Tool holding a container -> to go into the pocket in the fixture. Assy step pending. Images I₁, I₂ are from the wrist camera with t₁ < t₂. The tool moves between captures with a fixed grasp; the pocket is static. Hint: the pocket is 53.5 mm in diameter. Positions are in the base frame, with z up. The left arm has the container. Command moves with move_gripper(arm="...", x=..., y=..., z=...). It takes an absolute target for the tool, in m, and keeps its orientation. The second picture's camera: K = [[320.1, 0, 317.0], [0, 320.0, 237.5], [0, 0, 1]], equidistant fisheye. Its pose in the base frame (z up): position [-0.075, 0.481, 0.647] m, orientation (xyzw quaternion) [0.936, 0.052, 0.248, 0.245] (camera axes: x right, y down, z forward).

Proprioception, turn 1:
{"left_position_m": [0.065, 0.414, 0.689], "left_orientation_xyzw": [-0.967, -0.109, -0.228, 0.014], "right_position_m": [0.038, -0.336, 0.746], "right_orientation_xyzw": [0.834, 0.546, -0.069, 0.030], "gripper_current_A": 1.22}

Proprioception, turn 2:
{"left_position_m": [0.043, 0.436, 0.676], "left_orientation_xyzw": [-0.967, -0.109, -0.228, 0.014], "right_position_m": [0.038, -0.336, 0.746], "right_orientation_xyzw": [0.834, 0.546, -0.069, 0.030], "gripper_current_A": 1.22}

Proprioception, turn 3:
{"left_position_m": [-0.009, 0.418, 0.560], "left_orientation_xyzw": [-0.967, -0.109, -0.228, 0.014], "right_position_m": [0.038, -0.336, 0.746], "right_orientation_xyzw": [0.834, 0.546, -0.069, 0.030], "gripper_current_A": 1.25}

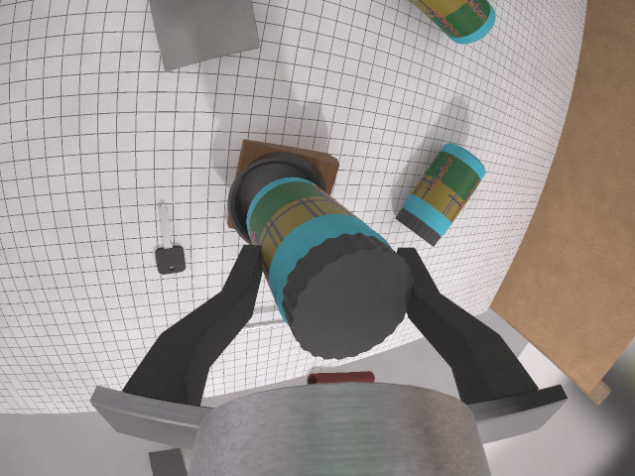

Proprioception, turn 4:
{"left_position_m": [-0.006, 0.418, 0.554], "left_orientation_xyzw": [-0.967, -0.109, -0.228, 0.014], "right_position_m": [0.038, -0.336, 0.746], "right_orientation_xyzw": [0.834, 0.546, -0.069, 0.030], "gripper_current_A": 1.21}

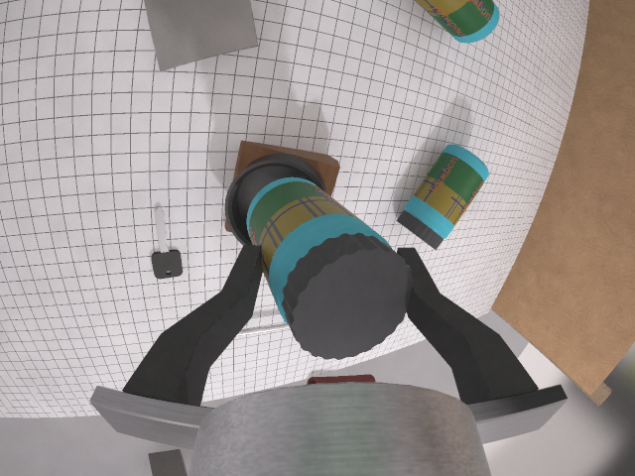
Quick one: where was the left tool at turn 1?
[0.065, 0.414, 0.689]

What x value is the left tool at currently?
-0.006
